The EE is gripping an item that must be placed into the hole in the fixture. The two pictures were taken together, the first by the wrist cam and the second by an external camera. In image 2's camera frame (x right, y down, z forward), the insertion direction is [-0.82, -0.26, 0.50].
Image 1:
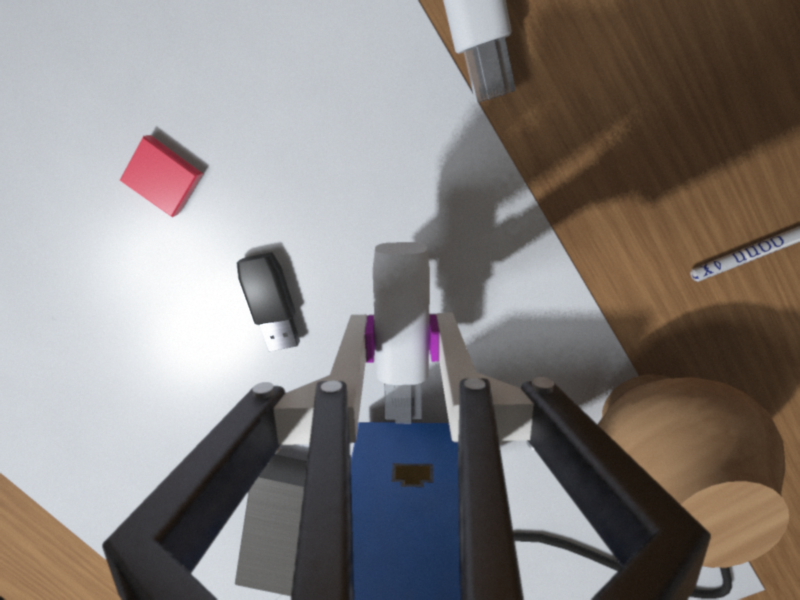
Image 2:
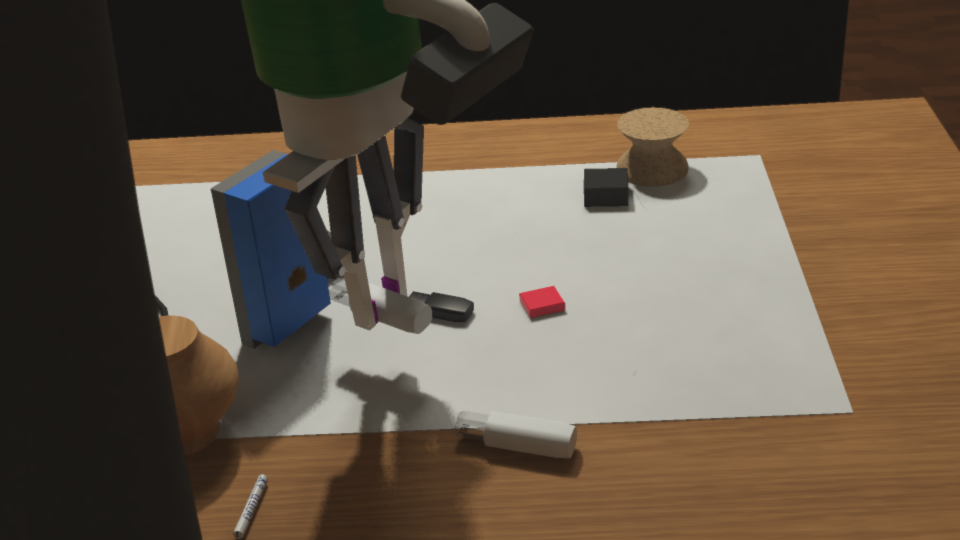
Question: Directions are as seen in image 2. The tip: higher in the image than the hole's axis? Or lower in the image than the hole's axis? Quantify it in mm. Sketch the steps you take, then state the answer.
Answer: Tip at [336, 288], hole at [297, 278]
Gap along the axis ≈ 24.4 mm
Pushed straight in, it lands at [300, 276]
Its miss has a component of 3.8 px toward the top of the picture
Scale that way ≈ 1.9 px/mm
Offset = 3.8 / 1.9 = 2.0 mm
Answer: higher, 2.0 mm

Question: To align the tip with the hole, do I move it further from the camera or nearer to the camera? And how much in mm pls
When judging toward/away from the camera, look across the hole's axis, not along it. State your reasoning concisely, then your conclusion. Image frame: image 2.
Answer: Image 2: tip at [336, 288], hole at [297, 278]
Image 1: tip at [403, 413], hole at [412, 472]
Let g be the gap along the axis, d the offset away from image 2's camera, and s the offset downward in image 2
s ≈ -2.0 mm
In image 2 it looks 20.6 mm out along the axis: 0.79 g + 0.61 d = 20.6
In image 1 it looks -2.9 mm across the axis (right is positive): -0.72 d + 0.69 s = -2.9
Solving: g = 24.4 mm, d = 2.1 mm
Answer: nearer, 2.1 mm

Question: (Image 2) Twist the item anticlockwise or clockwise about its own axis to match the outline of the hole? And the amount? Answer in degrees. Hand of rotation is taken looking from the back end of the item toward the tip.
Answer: clockwise, 3 degrees

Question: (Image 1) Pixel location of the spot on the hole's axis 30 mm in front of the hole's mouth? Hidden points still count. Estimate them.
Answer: [412, 399]

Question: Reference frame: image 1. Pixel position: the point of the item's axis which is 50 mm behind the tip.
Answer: [401, 268]

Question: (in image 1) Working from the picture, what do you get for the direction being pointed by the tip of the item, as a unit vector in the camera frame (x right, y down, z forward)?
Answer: [0.01, 0.92, 0.38]

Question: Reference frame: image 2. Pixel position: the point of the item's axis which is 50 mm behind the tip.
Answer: [413, 316]

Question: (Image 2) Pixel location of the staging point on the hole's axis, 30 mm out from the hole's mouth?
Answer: [341, 294]

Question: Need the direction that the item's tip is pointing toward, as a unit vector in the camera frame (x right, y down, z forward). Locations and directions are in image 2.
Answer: [-0.82, -0.27, 0.50]

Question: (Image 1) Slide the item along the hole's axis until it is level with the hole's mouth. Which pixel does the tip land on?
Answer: [404, 472]
